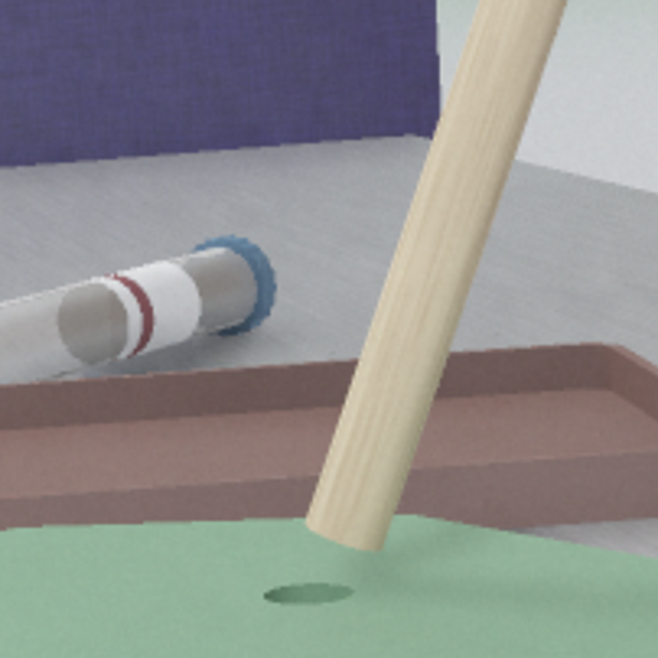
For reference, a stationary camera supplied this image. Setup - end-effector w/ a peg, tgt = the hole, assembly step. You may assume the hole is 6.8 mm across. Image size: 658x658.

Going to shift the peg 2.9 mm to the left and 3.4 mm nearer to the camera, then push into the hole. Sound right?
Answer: Not yet. Swing the peg's top 21 degrees to the left, pivoting on its bottom. Then make that move, and slide it straight in.
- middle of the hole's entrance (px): [308, 593]
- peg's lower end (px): [343, 535]
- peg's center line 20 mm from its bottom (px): [426, 288]
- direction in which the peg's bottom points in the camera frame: [-0.30, 0.94, 0.15]
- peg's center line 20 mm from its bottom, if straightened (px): [329, 274]
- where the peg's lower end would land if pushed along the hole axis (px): [346, 582]
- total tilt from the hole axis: 21 degrees
